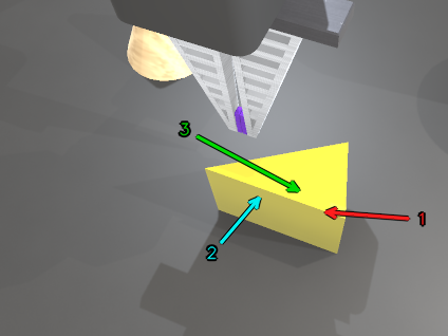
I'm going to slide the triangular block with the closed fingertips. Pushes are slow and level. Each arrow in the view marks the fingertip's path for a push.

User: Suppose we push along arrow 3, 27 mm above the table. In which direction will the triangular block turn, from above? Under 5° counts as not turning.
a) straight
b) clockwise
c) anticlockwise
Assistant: c
